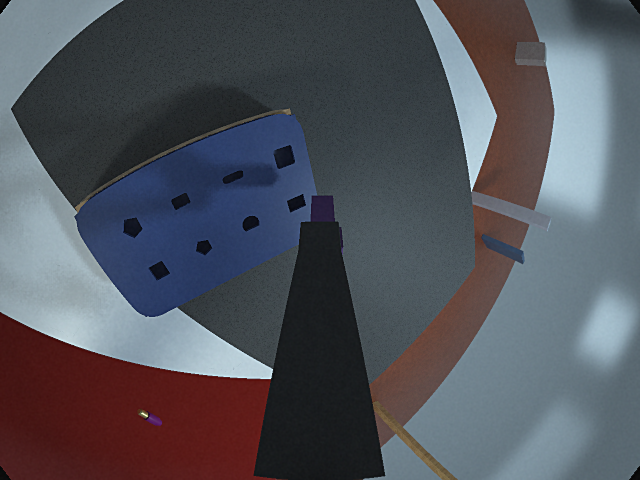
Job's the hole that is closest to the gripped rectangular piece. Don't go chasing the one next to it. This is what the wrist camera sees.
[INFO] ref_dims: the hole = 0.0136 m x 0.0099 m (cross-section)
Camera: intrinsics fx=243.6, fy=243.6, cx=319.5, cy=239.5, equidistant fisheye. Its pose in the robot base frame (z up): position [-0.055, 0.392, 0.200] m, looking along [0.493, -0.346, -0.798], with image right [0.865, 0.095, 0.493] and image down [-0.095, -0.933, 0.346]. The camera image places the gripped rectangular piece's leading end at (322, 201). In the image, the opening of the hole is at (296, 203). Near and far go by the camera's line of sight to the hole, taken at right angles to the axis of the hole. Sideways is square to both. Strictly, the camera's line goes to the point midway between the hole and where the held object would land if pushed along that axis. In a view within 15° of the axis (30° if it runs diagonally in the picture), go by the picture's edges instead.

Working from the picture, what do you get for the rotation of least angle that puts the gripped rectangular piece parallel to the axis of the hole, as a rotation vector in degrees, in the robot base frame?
[-20, 27, 3]
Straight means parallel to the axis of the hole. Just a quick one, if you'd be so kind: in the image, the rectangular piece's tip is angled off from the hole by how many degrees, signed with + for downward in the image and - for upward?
-31°
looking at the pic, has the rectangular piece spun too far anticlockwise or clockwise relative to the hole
clockwise
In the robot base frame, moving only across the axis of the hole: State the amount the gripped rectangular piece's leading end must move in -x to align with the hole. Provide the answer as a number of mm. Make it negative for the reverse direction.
4.4
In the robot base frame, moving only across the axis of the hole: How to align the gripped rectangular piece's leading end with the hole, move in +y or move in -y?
-y
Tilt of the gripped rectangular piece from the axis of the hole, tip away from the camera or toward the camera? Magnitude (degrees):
away, 15°
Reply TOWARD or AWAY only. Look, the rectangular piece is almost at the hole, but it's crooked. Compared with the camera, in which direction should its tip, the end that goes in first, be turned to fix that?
TOWARD
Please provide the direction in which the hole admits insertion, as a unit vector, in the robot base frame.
[-0.03, 0.08, -1.00]
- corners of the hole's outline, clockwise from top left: (286, 200), (303, 193), (306, 205), (290, 212)
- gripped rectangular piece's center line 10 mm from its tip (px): (322, 210)
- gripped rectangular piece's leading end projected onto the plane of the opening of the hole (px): (303, 190)
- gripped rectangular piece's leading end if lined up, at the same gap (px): (314, 215)
